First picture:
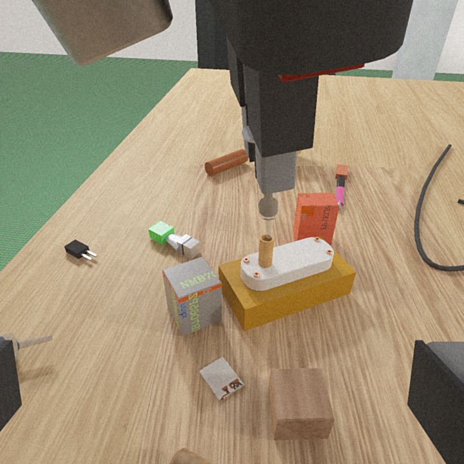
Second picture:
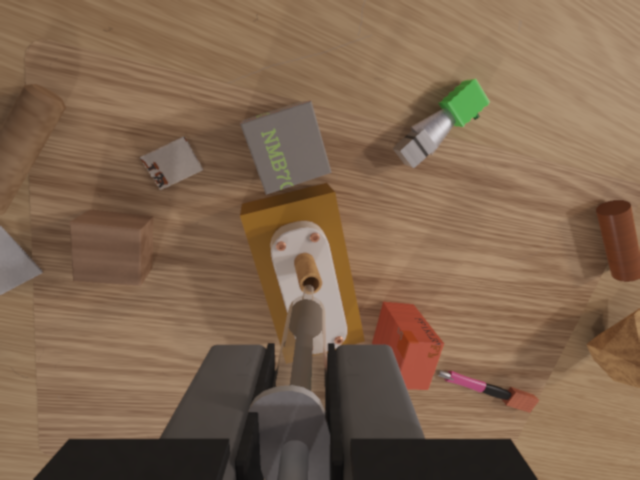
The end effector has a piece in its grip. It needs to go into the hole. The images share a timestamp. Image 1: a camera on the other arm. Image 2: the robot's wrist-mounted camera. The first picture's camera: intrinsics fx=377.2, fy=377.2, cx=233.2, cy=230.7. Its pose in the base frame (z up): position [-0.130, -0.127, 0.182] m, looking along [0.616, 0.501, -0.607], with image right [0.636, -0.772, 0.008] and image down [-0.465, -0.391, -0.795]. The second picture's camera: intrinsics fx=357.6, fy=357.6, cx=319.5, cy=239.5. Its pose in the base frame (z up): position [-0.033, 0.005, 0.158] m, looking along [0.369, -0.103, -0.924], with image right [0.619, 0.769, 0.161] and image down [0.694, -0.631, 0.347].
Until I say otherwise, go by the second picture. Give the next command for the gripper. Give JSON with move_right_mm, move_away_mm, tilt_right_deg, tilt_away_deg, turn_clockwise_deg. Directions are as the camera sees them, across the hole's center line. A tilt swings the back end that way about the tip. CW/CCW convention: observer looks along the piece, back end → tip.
{"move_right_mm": 1.4, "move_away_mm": -0.6, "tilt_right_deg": 7, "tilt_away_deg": 9, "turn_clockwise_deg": 0}
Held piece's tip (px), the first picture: (269, 236)
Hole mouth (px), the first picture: (266, 238)
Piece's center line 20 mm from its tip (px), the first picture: (268, 214)
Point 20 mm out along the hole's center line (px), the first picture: (269, 212)
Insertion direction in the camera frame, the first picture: [-0.01, 0.79, 0.61]
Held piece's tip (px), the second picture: (308, 289)
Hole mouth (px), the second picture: (310, 284)
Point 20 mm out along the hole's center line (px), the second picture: (318, 311)
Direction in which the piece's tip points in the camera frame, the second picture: [0.00, -0.23, 0.97]
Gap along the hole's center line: 2 mm
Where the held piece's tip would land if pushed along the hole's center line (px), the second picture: (307, 286)
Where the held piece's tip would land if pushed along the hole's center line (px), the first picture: (268, 238)

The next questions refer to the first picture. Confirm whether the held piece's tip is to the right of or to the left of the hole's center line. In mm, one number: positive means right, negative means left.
1

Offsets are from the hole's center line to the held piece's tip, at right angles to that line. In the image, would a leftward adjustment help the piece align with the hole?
Yes

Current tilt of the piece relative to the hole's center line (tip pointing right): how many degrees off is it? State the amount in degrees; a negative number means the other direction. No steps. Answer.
4

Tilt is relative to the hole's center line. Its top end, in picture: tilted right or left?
left

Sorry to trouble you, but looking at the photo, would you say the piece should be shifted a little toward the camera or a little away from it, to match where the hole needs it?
away

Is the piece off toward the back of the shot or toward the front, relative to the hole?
Toward the front
